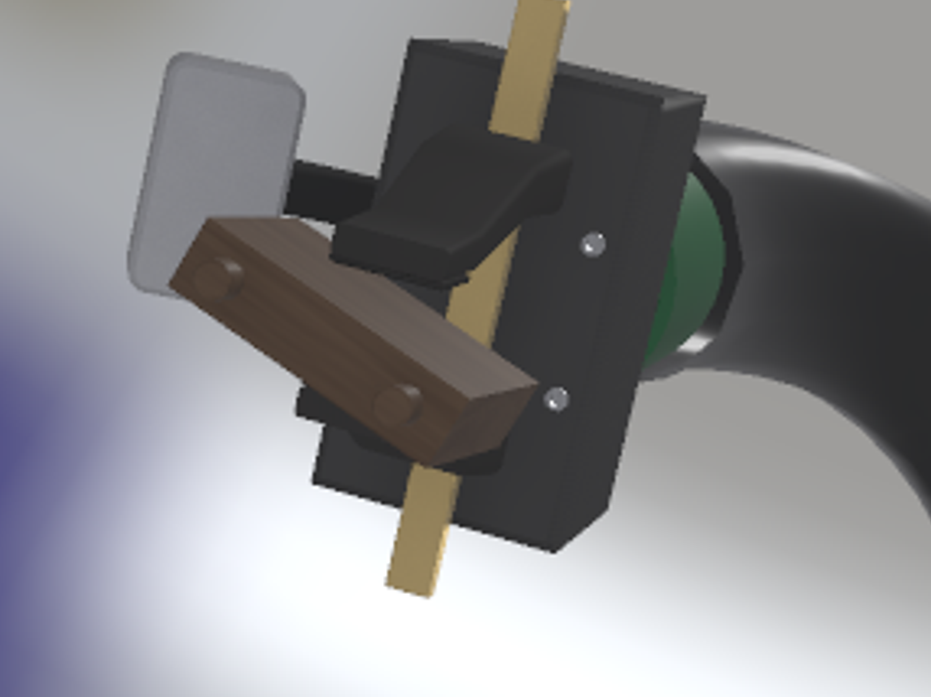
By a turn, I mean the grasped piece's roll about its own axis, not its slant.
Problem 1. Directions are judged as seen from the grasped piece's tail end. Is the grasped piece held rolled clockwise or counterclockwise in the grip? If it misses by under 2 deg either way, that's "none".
counterclockwise
